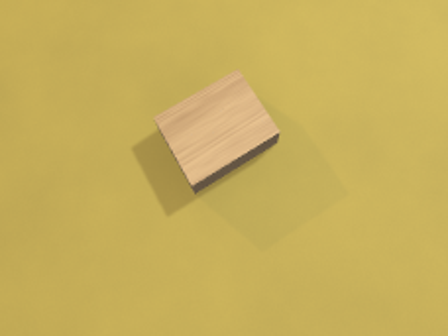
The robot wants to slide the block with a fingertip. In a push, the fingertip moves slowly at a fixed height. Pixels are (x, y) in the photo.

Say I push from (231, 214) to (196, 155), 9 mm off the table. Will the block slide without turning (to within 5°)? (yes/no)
no
